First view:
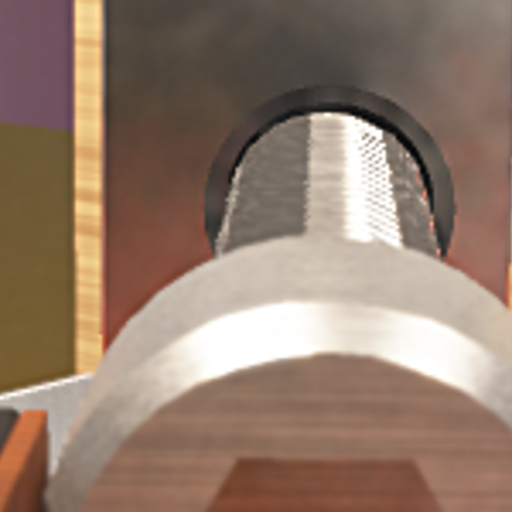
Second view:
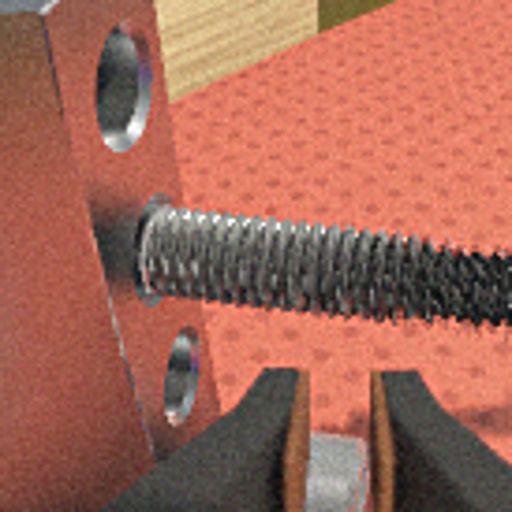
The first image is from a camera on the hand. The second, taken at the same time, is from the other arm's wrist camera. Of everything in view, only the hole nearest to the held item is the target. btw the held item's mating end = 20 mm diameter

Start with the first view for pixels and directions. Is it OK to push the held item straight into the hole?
Yes. It's lined up and straight, so push it straight in.
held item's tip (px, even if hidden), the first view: (326, 207)
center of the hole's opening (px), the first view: (329, 209)
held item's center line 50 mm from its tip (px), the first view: (325, 341)
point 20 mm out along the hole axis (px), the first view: (329, 254)
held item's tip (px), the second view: (156, 250)
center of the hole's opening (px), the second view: (156, 250)
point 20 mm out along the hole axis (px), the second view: (246, 260)
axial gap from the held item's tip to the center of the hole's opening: 0.0002 m
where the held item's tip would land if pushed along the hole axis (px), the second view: (155, 250)
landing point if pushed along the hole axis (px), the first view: (326, 207)

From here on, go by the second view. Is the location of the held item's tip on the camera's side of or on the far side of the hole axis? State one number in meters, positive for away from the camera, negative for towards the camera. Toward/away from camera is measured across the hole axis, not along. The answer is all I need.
-0.0003
